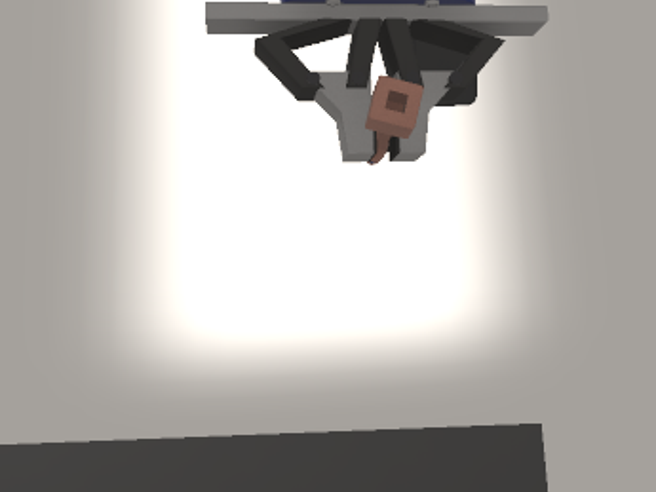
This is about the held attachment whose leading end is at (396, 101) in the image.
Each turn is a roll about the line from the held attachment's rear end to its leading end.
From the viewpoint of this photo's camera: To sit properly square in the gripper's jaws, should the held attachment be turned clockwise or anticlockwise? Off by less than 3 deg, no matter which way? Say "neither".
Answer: Anticlockwise

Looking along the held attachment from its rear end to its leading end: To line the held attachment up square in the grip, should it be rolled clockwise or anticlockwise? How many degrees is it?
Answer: Clockwise, 16 deg

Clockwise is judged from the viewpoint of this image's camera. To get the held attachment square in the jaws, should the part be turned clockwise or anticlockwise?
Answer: Anticlockwise
